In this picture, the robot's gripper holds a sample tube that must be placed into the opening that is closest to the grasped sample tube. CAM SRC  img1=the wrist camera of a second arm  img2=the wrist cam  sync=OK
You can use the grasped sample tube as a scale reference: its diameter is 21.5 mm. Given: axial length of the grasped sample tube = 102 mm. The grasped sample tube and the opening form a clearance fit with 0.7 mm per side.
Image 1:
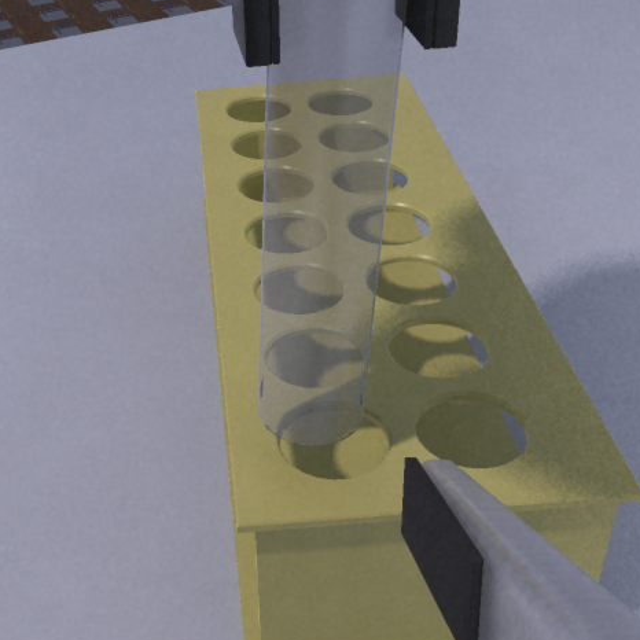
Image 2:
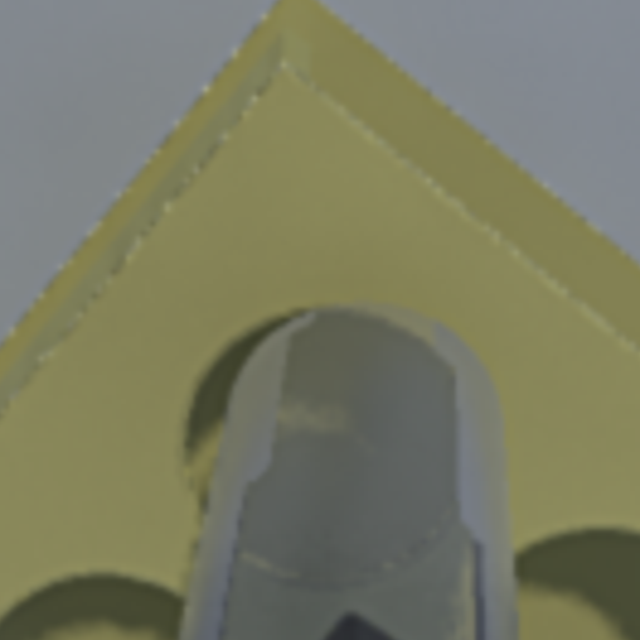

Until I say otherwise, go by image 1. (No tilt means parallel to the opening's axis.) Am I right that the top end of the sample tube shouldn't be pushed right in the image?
Yes

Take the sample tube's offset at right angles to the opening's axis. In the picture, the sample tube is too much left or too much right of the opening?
Too much left

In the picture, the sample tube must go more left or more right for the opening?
More right

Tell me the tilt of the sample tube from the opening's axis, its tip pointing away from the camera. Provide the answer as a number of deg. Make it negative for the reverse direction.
-1

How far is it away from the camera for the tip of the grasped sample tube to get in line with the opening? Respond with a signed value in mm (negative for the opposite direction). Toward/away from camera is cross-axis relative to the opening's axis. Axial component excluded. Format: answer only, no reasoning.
1.0

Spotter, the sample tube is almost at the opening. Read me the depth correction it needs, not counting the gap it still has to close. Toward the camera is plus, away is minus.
-1.0 mm
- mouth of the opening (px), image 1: x=334, y=438
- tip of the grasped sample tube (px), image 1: x=310, y=413
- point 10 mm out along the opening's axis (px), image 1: x=334, y=402
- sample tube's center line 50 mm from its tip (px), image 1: x=324, y=197
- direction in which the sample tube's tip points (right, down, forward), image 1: [0.02, 0.82, 0.58]
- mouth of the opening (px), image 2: x=326, y=451
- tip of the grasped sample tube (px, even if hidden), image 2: x=364, y=430
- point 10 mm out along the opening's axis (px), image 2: x=325, y=490
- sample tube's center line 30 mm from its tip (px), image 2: x=354, y=579
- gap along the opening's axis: 7.7 mm
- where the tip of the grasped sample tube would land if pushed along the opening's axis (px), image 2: x=363, y=402
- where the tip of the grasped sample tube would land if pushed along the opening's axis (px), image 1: x=310, y=441

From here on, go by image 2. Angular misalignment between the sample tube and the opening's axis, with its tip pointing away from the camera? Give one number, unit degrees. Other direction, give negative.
-2

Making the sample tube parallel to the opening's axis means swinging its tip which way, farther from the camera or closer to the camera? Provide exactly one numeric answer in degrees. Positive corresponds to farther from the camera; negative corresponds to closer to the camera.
2
